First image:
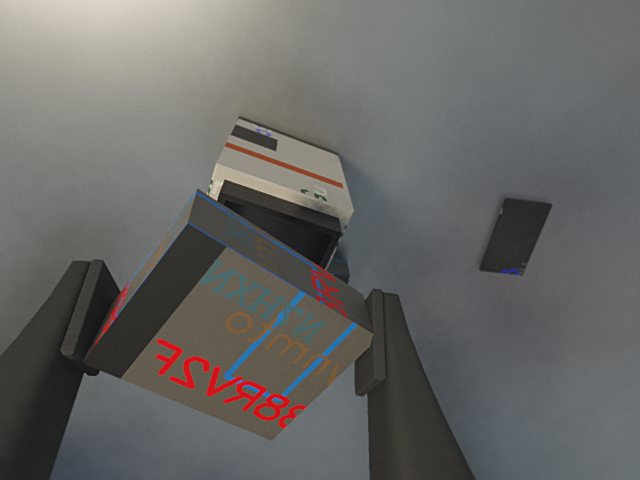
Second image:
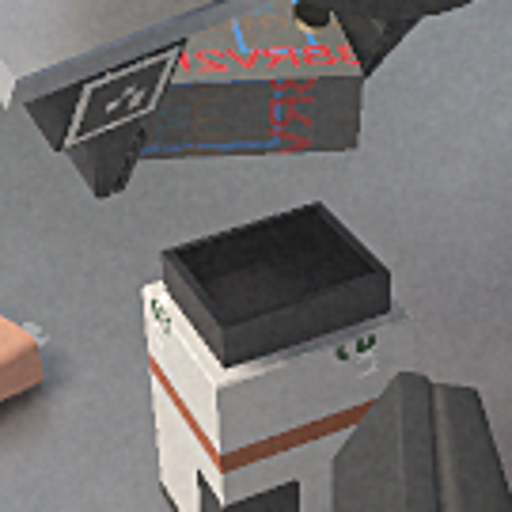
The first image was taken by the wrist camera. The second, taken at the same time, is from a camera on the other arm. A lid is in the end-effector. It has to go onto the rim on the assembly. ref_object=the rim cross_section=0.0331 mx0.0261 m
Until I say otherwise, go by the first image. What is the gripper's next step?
Swing the lid's tail end 5° to the left, pivoting on its leading end. Roll it 18° anticlockwise, as seen from its tail end. Move the lid 4.7 mm to the right and 6.0 mm away from the viewer. Then guide it straight on.

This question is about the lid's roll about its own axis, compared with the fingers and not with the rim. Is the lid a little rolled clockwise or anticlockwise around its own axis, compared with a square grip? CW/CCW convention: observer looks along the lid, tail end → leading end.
clockwise
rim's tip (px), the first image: (266, 254)
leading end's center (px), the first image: (238, 302)
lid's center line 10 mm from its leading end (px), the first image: (237, 335)
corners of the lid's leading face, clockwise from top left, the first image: (197, 187), (362, 293), (269, 388), (105, 312)
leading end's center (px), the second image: (225, 110)
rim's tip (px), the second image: (273, 261)
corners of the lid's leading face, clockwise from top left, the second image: (104, 74), (320, 65), (357, 151), (116, 162)
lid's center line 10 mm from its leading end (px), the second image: (226, 57)
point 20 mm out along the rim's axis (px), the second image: (270, 168)
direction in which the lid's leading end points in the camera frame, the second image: [0.00, 0.85, 0.52]
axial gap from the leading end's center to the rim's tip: 30.7 mm
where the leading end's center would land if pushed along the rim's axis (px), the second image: (232, 256)
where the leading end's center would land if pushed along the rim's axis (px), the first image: (251, 232)
